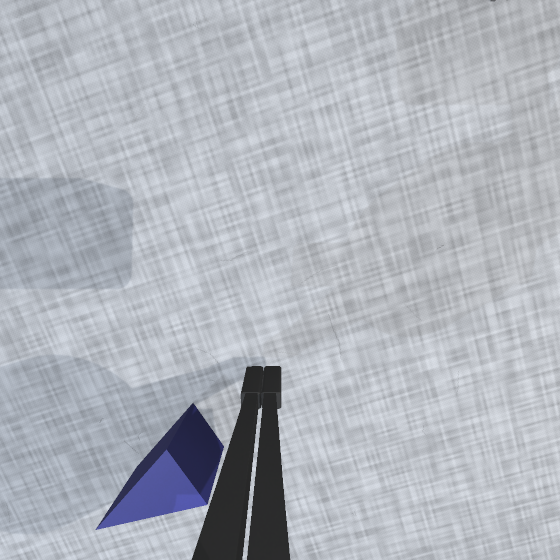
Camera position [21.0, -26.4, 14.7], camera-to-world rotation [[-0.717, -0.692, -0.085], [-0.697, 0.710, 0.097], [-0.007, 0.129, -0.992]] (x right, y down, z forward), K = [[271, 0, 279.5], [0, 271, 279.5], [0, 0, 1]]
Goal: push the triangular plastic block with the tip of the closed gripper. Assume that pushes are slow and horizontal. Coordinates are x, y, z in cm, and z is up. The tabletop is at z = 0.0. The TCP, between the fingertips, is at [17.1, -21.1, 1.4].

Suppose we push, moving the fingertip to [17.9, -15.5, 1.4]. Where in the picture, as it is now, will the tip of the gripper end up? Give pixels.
[181, 433]

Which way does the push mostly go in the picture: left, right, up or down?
left

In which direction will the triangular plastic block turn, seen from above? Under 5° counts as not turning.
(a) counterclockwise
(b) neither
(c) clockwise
a
